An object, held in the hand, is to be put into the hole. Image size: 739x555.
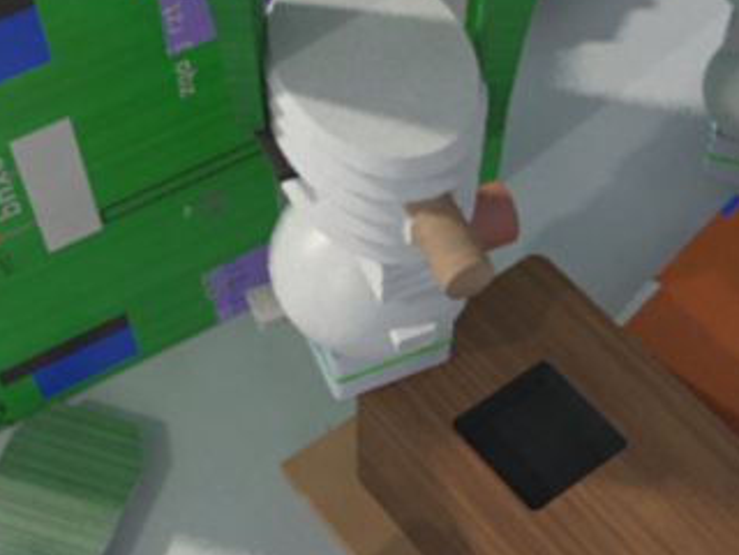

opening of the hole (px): (539, 433)
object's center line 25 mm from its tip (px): (370, 226)
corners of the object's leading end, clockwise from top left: (294, 309), (398, 272), (446, 360), (338, 401)
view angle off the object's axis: 33°
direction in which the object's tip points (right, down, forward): [0.01, 0.45, 0.90]
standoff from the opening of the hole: 1 mm
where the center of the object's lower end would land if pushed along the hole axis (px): (369, 338)
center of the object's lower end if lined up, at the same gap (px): (540, 430)
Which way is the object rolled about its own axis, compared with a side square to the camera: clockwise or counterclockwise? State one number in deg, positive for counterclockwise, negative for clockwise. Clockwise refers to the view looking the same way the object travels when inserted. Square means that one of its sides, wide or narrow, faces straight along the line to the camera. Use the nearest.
+24
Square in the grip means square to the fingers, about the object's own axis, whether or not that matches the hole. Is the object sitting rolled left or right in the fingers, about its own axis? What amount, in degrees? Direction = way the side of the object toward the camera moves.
24° right
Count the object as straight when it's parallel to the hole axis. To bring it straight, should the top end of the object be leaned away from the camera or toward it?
Lean it 2 degrees away from the camera.
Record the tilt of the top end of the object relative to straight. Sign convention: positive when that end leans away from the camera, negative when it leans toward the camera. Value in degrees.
-2°
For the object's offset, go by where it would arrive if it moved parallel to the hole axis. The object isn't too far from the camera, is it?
Yes, it is.
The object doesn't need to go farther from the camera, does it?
No, it doesn't.
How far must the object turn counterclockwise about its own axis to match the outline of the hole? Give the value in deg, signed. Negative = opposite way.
+14
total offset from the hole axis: 29 mm
